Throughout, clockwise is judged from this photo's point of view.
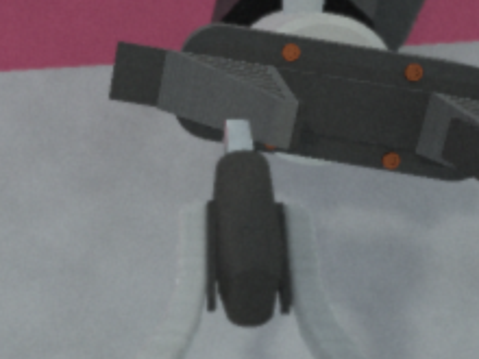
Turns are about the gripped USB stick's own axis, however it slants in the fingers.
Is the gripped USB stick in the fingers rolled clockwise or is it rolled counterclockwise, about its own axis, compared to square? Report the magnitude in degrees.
Clockwise, 2 degrees
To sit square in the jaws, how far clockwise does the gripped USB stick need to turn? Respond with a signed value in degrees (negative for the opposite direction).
-2
